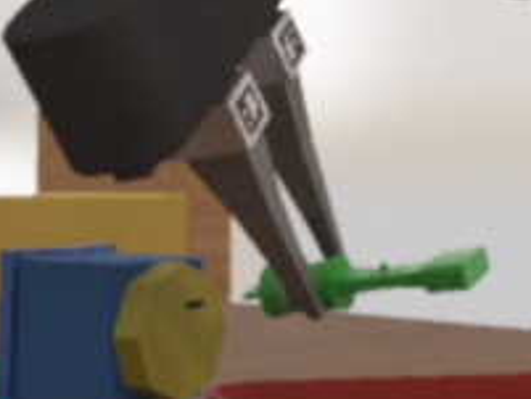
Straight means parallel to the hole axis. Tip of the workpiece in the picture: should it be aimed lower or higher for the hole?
higher

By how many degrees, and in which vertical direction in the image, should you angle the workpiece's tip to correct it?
8.4° up

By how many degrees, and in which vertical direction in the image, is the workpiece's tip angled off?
8.4° down

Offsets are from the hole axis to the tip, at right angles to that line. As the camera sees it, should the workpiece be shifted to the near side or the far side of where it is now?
the far side

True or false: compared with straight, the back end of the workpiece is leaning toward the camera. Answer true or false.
false

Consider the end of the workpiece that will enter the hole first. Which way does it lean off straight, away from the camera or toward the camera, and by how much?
Toward the camera, 5.3°

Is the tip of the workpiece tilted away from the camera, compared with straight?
No

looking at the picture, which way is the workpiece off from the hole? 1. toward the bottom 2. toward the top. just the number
2

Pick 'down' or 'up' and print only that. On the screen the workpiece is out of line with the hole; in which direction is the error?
up

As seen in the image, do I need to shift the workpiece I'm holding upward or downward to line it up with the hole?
downward
